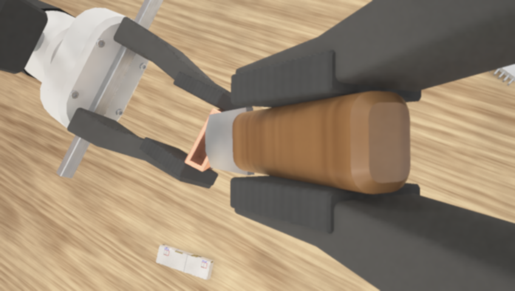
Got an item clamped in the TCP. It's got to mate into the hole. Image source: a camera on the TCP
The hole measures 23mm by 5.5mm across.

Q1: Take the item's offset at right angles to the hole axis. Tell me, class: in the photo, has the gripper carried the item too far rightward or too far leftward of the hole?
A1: It has carried it too far rightward.
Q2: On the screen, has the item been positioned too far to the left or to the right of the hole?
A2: It has been positioned too far to the right.
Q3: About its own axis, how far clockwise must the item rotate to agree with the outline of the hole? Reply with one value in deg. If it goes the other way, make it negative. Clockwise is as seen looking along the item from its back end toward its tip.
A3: 29
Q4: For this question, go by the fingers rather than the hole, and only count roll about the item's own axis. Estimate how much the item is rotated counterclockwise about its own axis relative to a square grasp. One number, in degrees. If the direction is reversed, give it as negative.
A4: 2
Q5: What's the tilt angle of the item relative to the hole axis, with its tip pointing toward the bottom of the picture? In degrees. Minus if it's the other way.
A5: 1
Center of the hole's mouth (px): [207, 139]
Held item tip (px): [206, 141]
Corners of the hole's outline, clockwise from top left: [214, 113], [225, 119], [201, 166], [189, 160]
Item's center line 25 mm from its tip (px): [228, 141]
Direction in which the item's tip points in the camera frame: [-0.41, -0.01, 0.91]
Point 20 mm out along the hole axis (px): [201, 140]
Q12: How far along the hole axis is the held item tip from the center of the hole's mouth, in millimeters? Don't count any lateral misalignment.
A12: Can't tell exactly when looking along the axis: probably 7 to 26 mm. A look from the side would settle it.
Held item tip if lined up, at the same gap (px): [201, 140]
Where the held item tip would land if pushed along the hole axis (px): [212, 140]
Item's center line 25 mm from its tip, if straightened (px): [197, 142]
